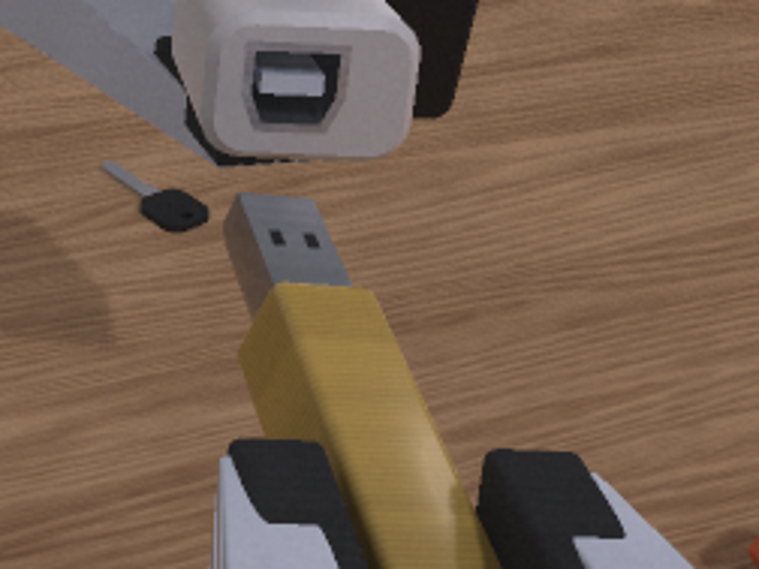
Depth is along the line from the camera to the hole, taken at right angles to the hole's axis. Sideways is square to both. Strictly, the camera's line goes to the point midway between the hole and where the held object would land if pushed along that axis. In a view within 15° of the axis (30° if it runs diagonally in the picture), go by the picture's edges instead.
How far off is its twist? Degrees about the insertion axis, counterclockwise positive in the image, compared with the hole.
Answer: -10
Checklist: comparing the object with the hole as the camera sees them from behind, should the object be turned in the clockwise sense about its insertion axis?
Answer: No
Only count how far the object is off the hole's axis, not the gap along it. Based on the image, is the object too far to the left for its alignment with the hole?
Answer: Yes
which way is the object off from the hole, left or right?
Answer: left
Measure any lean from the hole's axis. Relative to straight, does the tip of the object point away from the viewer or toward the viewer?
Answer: toward
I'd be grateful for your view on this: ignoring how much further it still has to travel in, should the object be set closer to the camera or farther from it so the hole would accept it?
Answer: closer
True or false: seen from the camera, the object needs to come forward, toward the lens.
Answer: True
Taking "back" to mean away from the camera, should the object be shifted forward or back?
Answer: forward
